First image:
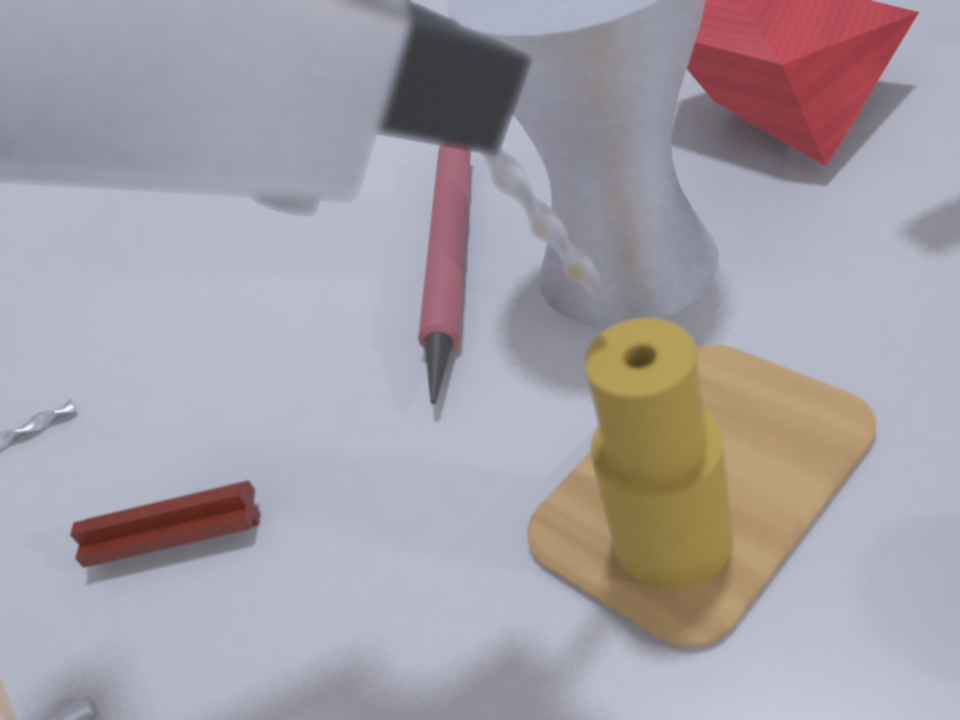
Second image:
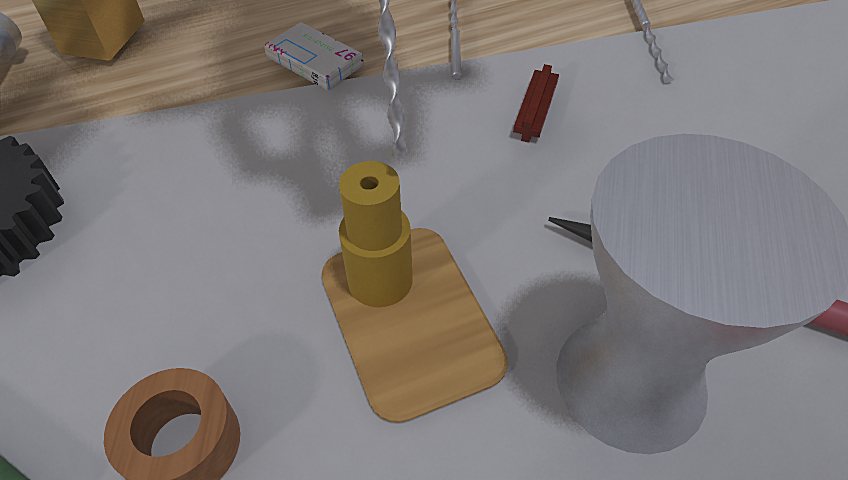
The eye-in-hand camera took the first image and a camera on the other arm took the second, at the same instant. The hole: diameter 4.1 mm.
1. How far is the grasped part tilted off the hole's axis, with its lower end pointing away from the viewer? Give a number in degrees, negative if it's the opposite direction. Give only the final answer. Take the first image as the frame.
11.2
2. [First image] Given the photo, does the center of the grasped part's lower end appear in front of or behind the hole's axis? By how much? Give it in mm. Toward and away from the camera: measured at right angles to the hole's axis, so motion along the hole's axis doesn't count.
Behind, 6.1 mm
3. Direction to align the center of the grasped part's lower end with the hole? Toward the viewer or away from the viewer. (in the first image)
Toward
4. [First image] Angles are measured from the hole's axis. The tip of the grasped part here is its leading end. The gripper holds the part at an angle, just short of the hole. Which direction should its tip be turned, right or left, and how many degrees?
Left, 16.5 degrees
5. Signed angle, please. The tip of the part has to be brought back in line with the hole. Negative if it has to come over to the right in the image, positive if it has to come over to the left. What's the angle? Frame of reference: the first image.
16.5°
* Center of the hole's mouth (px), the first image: (639, 355)
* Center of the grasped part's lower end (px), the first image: (592, 286)
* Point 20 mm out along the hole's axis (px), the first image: (615, 225)
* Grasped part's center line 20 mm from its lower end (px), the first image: (516, 187)
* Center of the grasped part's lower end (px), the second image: (399, 154)
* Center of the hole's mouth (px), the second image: (369, 182)
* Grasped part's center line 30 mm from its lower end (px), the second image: (385, 13)
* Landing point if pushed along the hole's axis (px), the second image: (401, 177)
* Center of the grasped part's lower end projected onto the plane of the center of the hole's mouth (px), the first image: (601, 329)
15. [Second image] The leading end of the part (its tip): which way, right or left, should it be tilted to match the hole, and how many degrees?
Left, 1.7°
